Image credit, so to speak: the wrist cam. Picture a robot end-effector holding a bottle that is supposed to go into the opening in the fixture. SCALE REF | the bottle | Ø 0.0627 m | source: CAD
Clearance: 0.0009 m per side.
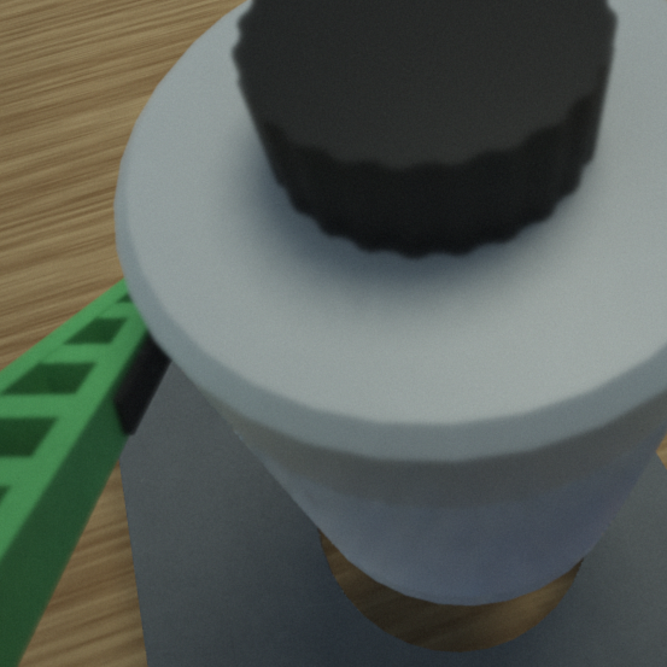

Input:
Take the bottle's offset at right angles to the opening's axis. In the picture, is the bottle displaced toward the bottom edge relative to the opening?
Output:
No

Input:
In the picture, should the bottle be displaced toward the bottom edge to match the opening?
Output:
Yes

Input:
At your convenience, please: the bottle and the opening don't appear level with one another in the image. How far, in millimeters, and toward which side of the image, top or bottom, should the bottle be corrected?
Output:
Toward the bottom, 2 mm

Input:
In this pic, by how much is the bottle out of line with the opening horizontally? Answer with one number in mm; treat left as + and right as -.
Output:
-3 mm

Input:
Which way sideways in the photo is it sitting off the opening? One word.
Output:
right
